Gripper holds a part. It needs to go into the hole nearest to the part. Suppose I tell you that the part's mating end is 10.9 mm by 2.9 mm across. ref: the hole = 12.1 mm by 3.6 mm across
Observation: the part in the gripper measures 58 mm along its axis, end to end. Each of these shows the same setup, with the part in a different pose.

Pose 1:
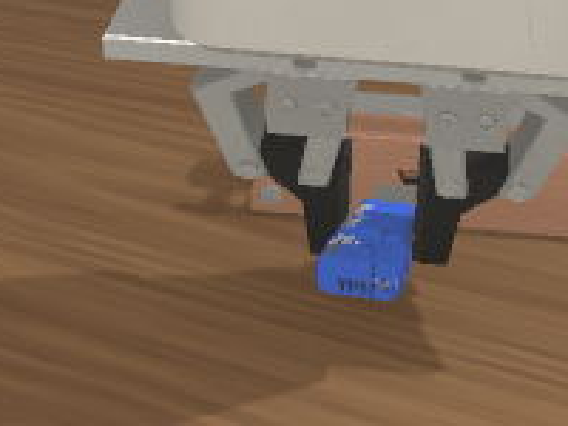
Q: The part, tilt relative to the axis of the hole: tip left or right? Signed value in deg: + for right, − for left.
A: 7
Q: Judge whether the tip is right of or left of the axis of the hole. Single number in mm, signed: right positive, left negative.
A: -5.1
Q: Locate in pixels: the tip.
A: (399, 189)
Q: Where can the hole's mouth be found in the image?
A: (419, 178)
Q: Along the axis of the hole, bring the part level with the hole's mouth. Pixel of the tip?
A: (400, 178)
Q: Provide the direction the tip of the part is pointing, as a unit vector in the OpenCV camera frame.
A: [0.16, -0.17, 0.97]
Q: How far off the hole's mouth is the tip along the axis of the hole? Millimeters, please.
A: 9.1 mm

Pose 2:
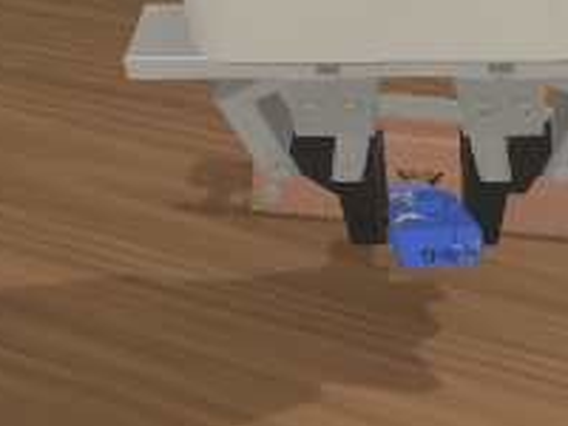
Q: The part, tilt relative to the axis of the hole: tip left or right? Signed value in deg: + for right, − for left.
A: -9
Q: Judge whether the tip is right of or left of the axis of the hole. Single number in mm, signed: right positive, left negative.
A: -3.7
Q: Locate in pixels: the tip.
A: (405, 184)
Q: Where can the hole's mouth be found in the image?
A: (419, 178)
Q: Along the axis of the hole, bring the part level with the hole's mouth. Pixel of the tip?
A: (406, 173)
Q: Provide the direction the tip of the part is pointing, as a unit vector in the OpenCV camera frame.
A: [-0.12, -0.07, 0.99]
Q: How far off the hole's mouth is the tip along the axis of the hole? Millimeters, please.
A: 8.7 mm

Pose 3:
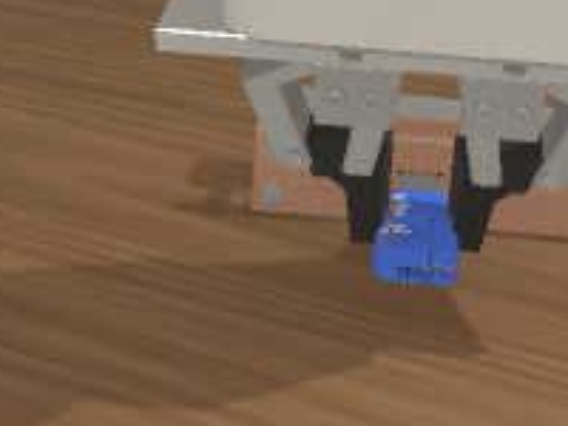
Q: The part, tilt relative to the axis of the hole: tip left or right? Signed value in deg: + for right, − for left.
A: 0
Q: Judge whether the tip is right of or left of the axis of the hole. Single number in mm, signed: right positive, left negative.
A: 0.0
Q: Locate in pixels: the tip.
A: (419, 179)
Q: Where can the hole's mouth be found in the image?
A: (419, 178)
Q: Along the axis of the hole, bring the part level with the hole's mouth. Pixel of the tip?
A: (419, 178)
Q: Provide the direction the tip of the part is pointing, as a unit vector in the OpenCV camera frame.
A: [0.04, -0.18, 0.98]
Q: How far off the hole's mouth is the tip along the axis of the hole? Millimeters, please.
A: 0.7 mm

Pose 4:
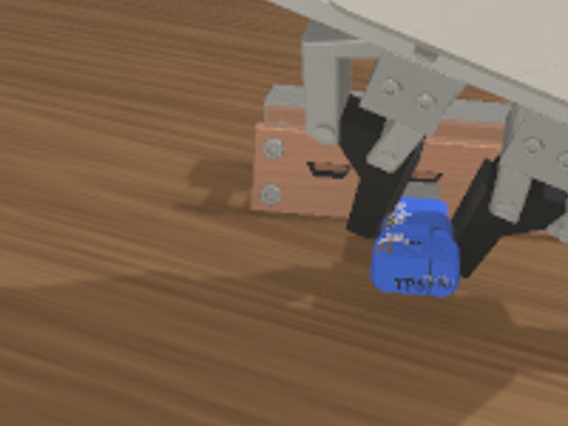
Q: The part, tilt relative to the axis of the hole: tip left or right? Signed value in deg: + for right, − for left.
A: 0
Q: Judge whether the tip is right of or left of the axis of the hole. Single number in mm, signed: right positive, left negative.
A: 0.0
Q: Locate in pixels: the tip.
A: (419, 186)
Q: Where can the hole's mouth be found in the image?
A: (419, 178)
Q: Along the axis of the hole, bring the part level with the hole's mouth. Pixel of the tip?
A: (419, 177)
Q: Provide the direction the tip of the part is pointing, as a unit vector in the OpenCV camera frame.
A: [0.04, -0.18, 0.98]
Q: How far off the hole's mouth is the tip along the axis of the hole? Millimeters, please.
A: 6.9 mm

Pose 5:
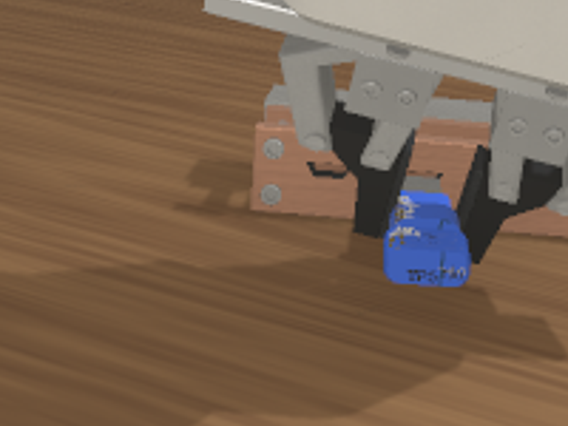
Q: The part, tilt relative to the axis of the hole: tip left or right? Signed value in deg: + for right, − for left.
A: -3
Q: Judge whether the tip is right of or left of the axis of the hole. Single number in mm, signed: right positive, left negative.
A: -0.2
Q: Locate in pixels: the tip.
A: (418, 180)
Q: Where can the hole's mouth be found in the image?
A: (419, 178)
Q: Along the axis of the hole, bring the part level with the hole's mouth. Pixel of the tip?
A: (418, 179)
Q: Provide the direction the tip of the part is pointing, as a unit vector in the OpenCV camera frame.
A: [-0.01, -0.18, 0.98]
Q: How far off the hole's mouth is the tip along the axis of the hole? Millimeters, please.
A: 1.2 mm

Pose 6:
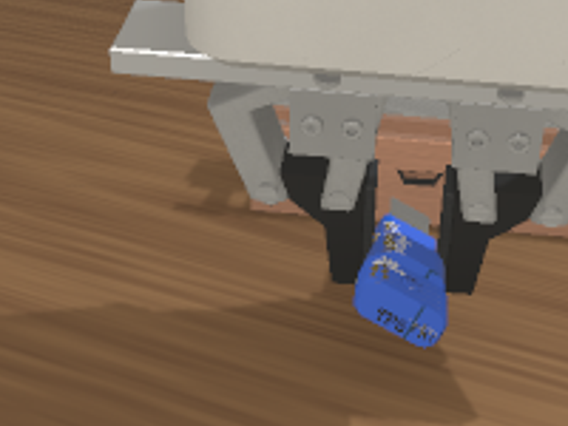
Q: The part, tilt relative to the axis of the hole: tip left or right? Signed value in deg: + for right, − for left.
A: 0
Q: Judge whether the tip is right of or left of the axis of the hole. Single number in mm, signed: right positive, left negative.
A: -2.6
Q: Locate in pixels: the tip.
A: (407, 210)
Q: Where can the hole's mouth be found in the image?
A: (419, 178)
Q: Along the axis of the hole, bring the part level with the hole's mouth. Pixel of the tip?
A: (410, 177)
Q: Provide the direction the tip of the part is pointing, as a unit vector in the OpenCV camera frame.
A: [0.04, -0.18, 0.98]
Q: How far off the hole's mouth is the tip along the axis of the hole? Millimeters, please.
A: 25.1 mm
